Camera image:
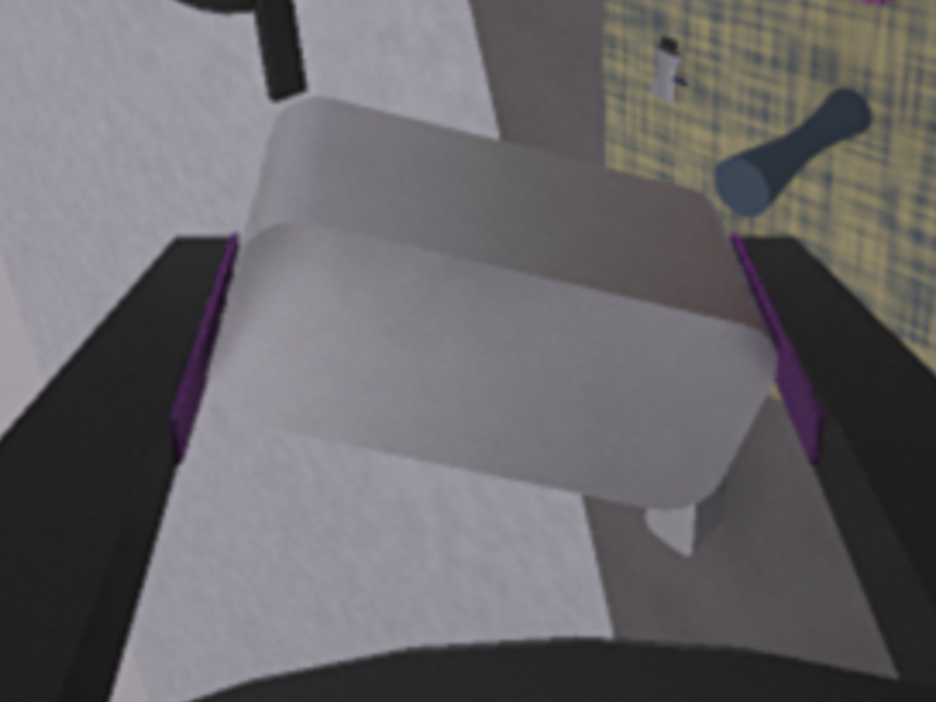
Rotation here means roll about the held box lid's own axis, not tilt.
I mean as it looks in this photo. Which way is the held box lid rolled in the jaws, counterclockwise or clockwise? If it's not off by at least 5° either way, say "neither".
clockwise

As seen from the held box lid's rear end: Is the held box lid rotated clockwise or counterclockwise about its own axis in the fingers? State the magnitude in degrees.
clockwise, 17°

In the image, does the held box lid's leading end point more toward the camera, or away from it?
away

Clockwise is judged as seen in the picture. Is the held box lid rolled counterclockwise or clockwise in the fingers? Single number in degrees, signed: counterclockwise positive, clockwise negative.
-17
